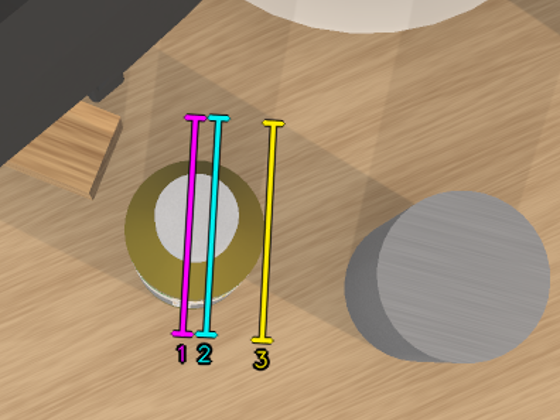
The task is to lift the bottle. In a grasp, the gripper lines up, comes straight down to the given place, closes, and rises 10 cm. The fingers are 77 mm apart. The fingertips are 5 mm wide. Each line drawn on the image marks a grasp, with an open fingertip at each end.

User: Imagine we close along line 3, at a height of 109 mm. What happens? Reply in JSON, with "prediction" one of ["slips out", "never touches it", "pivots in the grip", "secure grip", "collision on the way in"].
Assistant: {"prediction": "never touches it"}
